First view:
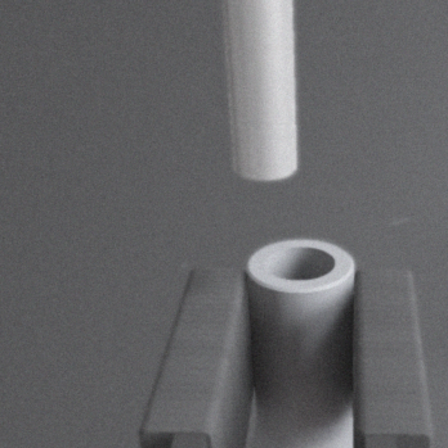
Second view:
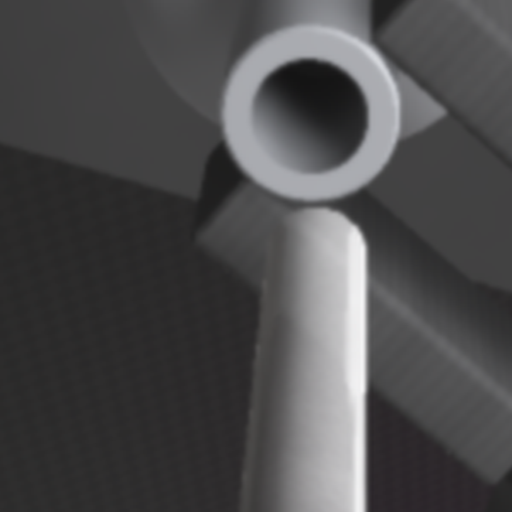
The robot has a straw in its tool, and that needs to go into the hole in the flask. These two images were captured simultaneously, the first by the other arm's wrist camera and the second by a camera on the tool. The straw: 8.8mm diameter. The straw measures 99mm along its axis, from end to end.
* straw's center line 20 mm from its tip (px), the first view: (257, 20)
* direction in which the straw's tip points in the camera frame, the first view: [0.01, 0.83, 0.56]
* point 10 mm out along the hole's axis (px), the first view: (298, 205)
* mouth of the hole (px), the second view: (309, 117)
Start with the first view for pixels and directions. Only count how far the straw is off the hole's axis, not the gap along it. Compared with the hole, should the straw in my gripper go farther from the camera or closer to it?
It should go farther from the camera.
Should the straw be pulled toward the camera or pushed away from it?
pushed
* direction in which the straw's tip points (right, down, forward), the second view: [0.00, -0.54, 0.84]
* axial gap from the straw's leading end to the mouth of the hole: 18 mm
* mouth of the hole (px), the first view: (300, 263)
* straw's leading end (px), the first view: (265, 168)
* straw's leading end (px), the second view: (316, 254)
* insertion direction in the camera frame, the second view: [0.00, -0.54, 0.84]
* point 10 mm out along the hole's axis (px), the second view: (307, 152)
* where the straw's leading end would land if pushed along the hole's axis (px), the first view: (270, 278)
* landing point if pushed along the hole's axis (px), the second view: (320, 184)
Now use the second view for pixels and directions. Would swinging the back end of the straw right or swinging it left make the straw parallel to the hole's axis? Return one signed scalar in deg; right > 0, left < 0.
0
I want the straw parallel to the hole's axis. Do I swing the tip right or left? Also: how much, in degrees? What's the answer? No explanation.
0°
